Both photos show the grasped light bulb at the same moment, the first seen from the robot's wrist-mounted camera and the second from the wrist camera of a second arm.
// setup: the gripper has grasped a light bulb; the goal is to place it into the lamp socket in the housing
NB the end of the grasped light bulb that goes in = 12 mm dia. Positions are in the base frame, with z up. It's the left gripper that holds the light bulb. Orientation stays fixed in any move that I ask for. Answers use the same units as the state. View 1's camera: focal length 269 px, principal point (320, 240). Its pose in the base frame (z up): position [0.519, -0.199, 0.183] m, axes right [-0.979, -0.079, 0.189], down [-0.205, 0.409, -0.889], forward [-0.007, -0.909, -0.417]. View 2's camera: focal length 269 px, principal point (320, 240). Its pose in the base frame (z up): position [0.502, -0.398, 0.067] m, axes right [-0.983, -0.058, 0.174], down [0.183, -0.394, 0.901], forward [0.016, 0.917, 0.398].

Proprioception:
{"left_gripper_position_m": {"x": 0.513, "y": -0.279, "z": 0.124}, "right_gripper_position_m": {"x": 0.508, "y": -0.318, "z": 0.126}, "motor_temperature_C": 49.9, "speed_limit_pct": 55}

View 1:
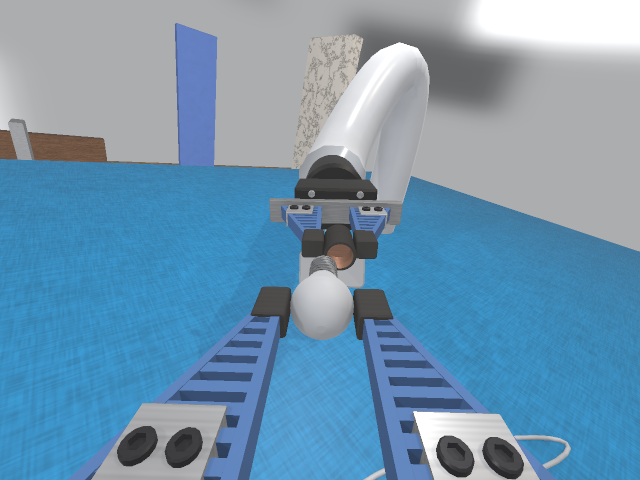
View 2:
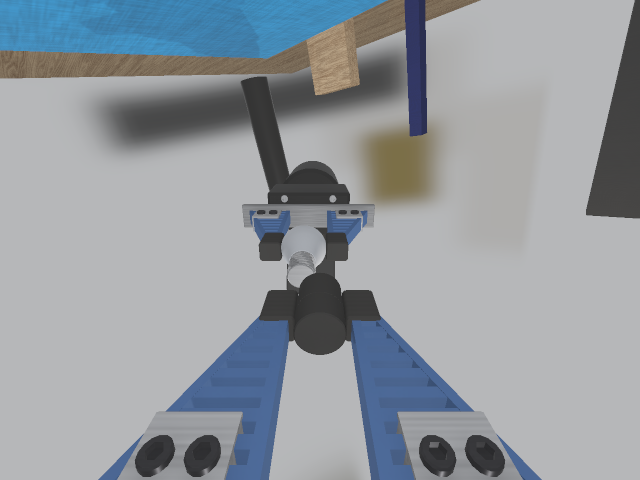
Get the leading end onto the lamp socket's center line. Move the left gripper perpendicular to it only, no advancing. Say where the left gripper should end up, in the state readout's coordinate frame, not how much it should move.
{"x": 0.505, "y": -0.279, "z": 0.125}
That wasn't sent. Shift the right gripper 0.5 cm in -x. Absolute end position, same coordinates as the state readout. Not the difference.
{"x": 0.503, "y": -0.318, "z": 0.126}
